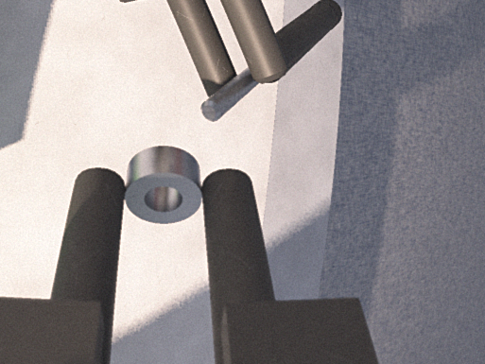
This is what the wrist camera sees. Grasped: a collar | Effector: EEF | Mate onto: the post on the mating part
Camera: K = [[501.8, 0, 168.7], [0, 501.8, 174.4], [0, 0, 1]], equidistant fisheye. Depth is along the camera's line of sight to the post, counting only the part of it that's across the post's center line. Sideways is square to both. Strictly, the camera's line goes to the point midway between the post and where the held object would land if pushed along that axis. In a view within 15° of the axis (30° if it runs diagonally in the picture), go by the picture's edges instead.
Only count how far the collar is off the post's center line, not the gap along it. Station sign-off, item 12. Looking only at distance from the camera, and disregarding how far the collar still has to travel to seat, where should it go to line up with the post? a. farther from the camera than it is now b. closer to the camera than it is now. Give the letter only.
a
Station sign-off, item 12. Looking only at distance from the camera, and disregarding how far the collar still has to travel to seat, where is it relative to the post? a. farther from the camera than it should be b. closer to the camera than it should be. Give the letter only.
b
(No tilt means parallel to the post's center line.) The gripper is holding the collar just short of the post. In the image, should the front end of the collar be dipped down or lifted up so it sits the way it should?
down
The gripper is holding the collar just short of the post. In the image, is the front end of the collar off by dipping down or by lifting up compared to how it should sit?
up
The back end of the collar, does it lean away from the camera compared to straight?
No
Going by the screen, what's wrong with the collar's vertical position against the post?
It's low
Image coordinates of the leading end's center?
(163, 171)
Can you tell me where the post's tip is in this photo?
(208, 112)
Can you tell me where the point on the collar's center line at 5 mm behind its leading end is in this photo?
(163, 187)
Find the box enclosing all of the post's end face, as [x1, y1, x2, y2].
[202, 105, 215, 119]
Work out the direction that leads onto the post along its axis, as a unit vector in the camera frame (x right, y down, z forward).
[0.53, -0.49, 0.69]
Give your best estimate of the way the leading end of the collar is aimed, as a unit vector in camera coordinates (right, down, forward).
[0.00, -0.71, 0.70]
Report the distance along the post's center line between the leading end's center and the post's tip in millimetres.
29 mm
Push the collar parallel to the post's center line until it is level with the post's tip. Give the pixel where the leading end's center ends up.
(220, 120)
